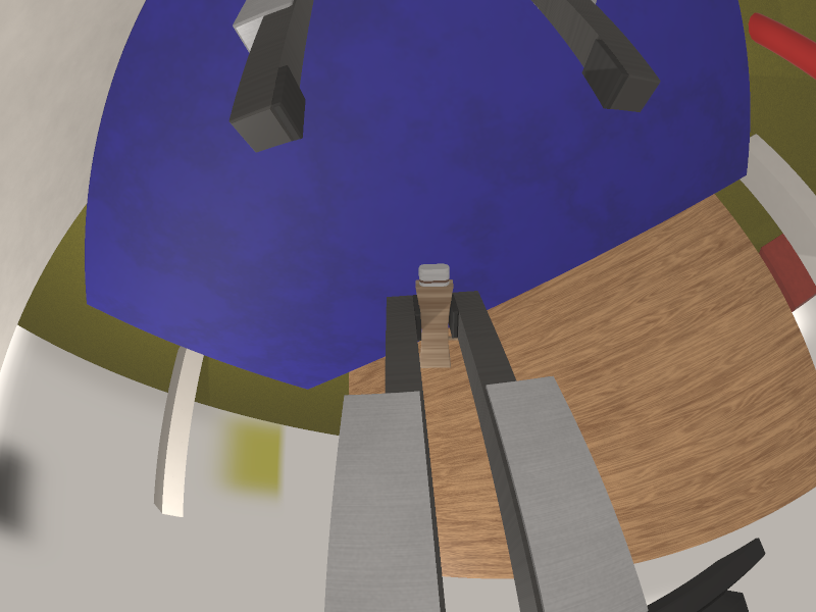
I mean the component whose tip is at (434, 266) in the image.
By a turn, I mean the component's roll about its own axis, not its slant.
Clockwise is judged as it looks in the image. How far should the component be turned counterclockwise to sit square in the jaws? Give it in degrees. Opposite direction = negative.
6
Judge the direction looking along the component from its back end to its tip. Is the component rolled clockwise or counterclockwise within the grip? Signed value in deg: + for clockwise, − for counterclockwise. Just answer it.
-6
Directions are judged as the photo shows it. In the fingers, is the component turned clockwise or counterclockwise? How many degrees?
clockwise, 6°
